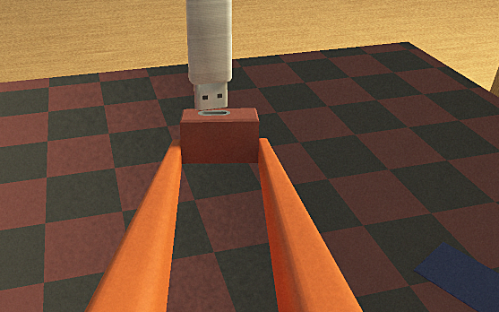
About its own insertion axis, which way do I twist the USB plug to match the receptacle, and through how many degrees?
Clockwise, through 18 degrees.
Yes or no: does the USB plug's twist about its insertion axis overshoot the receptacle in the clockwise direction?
No
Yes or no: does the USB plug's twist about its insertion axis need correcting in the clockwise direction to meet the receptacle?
Yes
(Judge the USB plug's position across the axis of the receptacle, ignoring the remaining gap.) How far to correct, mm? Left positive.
-1 mm
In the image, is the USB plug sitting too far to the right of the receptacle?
No
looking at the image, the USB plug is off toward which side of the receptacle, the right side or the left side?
the left side
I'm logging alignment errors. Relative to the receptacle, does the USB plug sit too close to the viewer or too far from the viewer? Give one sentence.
It sits too close to the viewer.
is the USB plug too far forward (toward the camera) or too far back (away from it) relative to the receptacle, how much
too far forward, 48 mm
